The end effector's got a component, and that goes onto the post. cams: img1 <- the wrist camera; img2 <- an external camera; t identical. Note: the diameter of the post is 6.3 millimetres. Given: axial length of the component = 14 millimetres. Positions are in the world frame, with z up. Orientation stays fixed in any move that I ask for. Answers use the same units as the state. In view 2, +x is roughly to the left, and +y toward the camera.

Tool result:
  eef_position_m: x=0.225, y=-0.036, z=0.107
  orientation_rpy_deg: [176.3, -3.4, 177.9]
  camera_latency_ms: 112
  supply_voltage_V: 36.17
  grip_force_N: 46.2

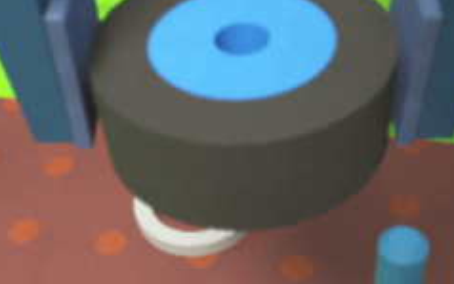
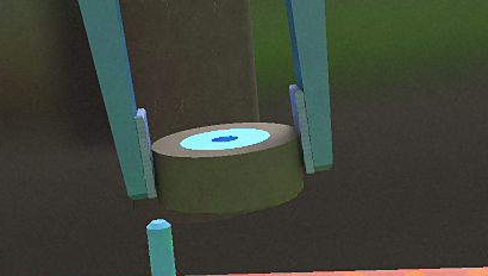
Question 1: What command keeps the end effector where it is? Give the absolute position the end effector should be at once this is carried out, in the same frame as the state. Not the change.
x=0.225, y=-0.036, z=0.107
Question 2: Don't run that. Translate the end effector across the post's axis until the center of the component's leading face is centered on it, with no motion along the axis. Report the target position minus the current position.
x=0.018, y=-0.013, z=0.000
